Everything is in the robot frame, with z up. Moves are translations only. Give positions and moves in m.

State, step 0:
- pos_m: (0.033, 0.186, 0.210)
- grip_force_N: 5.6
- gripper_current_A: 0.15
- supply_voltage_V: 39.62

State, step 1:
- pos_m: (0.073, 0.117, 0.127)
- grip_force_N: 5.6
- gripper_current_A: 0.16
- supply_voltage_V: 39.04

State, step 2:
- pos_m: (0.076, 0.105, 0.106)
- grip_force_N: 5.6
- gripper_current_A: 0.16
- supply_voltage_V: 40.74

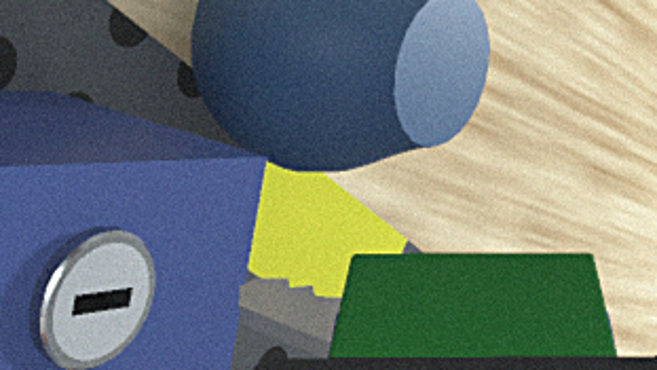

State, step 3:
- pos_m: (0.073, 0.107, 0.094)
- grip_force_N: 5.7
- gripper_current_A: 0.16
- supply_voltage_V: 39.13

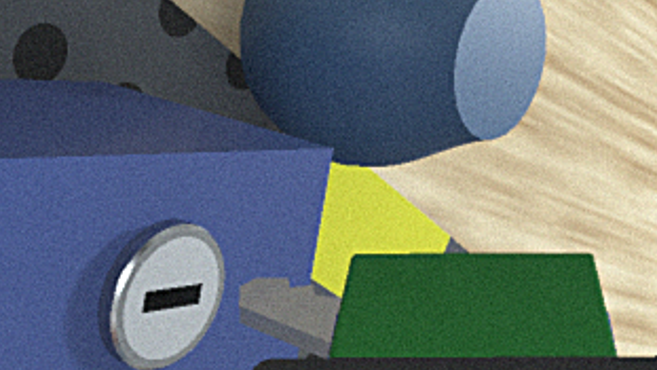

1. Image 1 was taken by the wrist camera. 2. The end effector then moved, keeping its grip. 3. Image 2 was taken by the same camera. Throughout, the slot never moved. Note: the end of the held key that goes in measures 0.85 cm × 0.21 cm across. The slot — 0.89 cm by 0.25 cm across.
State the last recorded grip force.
5.7 N

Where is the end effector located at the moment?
(0.073, 0.107, 0.094)

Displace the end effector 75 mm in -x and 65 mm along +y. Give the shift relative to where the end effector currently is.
(-0.075, 0.065, 0.000)

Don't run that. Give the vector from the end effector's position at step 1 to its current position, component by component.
(0.000, -0.010, -0.033)

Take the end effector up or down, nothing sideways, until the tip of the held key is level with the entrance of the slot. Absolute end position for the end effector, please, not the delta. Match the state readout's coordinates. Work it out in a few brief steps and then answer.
Now at (0.073, 0.107, 0.094)
Move by (0.000, 0.000, -0.012)
x: 0.073 + 0.000 = 0.073
y: 0.107 + 0.000 = 0.107
z: 0.094 - 0.012 = 0.082
Answer: (0.073, 0.107, 0.082)
